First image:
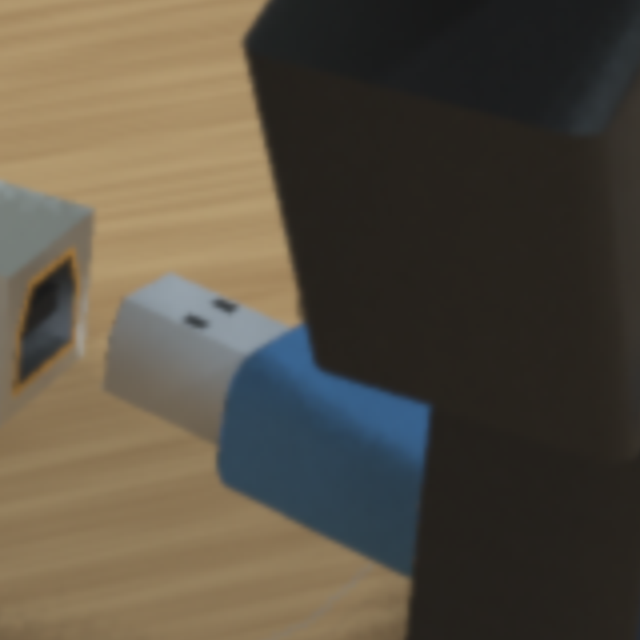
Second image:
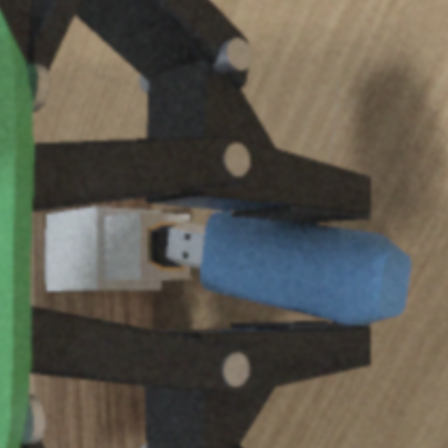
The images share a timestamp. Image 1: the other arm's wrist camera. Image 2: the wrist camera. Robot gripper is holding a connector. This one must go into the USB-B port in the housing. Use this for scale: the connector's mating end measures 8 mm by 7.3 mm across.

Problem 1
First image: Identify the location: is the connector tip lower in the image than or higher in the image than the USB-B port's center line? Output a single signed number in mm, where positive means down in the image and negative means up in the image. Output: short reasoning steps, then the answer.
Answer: Tip at [139, 327], USB-B port at [47, 317]
Gap along the axis ≈ 7.3 mm
Pushed straight in, it lands at [50, 299]
Its miss has a component of 18.4 px up in the image
Scale that way ≈ 13.44 px/mm
Offset = 18.4 / 13.44 = 1.4 mm
Answer: -1.4
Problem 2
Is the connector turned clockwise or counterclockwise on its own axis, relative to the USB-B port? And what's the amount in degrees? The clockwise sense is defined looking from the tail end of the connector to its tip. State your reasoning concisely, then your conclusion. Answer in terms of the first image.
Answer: Across its tip, its midline runs from [133, 370] to [144, 283]
Matched to the USB-B port, that would run from [133, 369] to [144, 284]
So it's rolled about 1° clockwise
Answer: Clockwise, 1°
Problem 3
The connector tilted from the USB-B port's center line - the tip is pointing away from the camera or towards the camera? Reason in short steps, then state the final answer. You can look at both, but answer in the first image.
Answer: If it were straight, the connector would be seen about 69° from end-on
It's seen about 62° from end-on
Its tail end leans 69 - 62 = 7° towards the camera, so its tip points away from the camera
Answer: Away
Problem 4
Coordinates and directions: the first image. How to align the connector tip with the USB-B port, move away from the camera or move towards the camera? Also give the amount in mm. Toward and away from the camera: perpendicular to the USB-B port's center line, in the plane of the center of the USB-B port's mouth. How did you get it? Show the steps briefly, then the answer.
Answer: The first image: tip at [139, 327], USB-B port at [47, 317]
The second image: tip at [182, 243], USB-B port at [165, 246]
Let g be the gap along the axis, d the offset away from the first image's camera, and s the offset downward in the first image
s ≈ -1.4 mm
In the first image it looks 6.5 mm out along the axis: 0.92 g + 0.38 d = 6.5
In the second image it looks -0.3 mm across the axis (down is positive): -0.8 d + 0.59 s = -0.3
Solving: g = 7.3 mm, d = -0.7 mm
Answer: Away, 0.7 mm
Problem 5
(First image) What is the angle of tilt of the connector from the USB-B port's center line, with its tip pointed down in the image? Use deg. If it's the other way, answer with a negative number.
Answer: -7
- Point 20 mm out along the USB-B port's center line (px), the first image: [299, 398]
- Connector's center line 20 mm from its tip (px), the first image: [376, 439]
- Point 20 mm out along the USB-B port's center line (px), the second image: [230, 241]
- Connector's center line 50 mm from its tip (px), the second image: [385, 283]
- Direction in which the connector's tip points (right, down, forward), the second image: [-0.77, -0.17, 0.62]
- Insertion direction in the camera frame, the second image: [-0.75, 0.00, 0.66]
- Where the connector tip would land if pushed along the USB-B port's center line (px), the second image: [160, 244]
